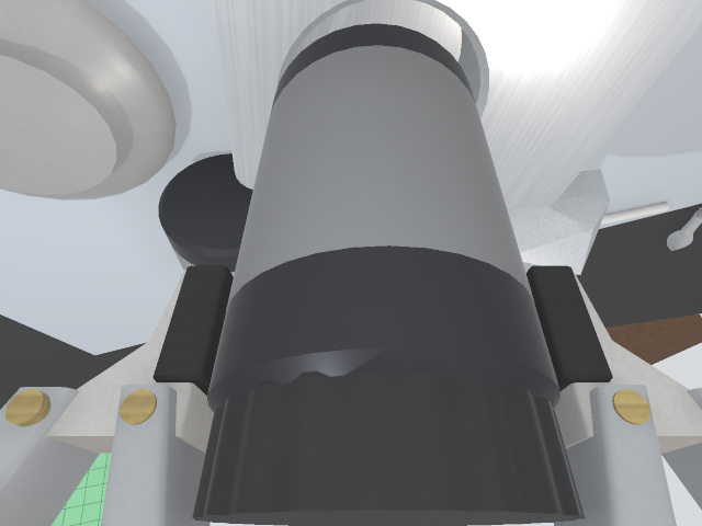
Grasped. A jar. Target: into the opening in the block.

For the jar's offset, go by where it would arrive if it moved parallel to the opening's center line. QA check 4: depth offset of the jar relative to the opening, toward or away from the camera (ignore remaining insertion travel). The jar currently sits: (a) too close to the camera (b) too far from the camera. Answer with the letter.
a
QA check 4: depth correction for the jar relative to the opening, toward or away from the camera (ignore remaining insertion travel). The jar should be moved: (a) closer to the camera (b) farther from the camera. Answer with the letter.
b
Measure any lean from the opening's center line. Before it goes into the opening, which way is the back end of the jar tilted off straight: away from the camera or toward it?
The back end is tilted 2° toward the camera.
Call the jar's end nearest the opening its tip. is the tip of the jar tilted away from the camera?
yes
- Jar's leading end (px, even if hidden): x=372, y=124
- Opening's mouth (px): x=382, y=109
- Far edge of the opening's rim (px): x=391, y=178
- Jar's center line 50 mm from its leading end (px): x=377, y=282
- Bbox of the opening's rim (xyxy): [284, 1, 481, 180]
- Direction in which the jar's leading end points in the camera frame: [0.00, -0.81, 0.58]
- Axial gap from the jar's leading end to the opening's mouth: 0.0108 m
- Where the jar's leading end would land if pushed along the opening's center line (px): x=369, y=100
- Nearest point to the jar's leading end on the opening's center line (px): x=386, y=133
